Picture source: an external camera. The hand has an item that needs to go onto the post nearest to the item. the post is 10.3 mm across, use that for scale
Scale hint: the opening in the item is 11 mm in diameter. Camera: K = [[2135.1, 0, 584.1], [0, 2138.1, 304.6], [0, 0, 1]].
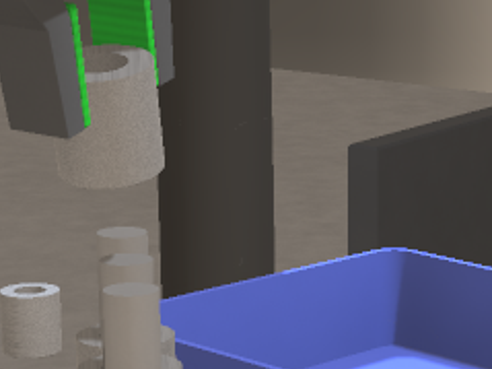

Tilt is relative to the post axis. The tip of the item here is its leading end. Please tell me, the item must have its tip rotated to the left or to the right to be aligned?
To the left.
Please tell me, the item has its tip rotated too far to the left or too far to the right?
Too far to the right.
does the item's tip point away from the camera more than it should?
yes
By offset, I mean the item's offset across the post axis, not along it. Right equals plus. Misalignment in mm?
-2.1 mm
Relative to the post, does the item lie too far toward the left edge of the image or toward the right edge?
It lies too far toward the left edge.
